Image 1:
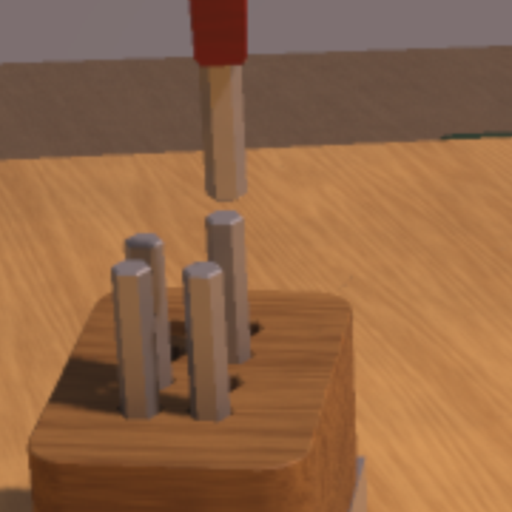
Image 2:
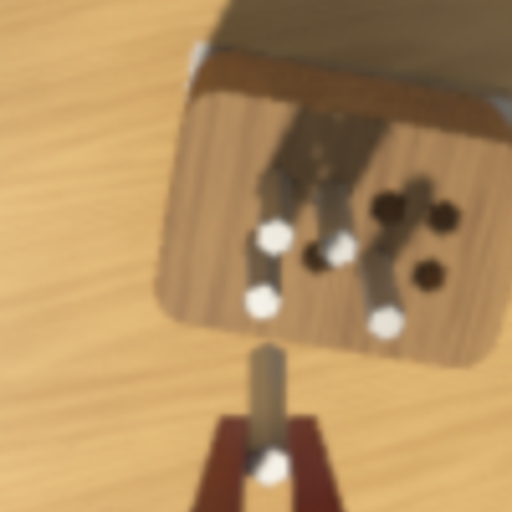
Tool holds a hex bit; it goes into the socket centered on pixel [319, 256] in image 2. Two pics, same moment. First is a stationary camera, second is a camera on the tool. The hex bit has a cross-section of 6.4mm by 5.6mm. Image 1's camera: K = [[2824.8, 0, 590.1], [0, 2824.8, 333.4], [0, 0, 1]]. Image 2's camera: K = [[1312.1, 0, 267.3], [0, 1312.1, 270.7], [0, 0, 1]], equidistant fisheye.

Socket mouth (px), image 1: (221, 382)
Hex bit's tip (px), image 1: (226, 195)
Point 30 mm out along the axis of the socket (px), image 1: (211, 214)
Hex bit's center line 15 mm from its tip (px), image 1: (221, 105)
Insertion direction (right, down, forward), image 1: [-0.01, 0.90, 0.44]
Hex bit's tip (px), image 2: (267, 358)
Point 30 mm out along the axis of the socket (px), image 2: (326, 324)
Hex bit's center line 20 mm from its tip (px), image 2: (267, 420)
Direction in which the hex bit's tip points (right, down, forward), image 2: [0.00, -0.37, 0.93]
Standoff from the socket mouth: 37.1 mm
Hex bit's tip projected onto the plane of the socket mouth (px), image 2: (267, 269)
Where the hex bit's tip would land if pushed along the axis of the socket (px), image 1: (238, 407)

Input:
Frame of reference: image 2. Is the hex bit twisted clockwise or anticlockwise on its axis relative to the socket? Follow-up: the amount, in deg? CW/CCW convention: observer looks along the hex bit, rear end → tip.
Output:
Hard to tell from this view: probably between 7.0 degrees clockwise and 26.0 degrees anticlockwise. A closer look or another angle would help.

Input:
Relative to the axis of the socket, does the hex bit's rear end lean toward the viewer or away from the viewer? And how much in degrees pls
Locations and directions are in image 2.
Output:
0.0 degrees

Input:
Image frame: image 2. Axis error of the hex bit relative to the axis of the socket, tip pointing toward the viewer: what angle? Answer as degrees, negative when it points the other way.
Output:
0.0

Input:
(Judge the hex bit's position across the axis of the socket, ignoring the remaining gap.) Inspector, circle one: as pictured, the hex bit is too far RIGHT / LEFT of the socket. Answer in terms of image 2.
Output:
Left

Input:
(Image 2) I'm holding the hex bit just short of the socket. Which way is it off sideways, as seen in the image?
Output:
Left.

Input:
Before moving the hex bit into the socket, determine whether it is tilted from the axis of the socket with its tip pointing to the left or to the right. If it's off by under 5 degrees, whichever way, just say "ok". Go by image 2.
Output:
ok

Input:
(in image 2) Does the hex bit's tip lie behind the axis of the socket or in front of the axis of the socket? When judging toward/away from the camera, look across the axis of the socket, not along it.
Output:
Behind

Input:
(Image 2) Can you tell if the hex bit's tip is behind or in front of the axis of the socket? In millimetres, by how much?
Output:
2.1 mm behind

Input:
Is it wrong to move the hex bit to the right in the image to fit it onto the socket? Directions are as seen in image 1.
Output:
Yes

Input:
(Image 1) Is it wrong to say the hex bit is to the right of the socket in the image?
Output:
No
